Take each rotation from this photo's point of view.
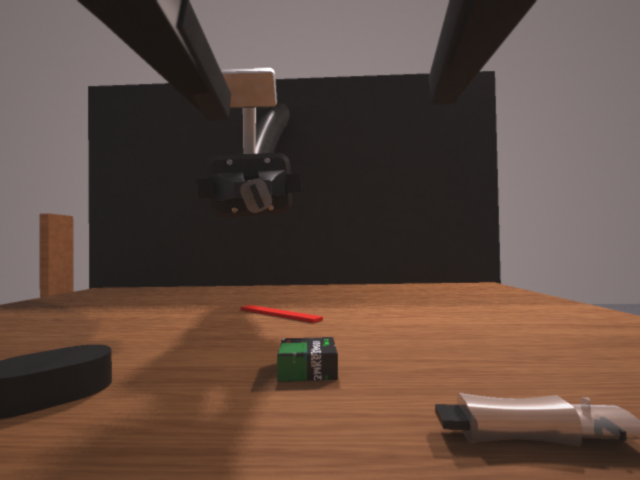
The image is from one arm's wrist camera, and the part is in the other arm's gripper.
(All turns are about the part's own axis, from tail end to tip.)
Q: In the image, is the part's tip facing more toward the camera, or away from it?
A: Toward
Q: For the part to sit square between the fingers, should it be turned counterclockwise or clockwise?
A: Clockwise
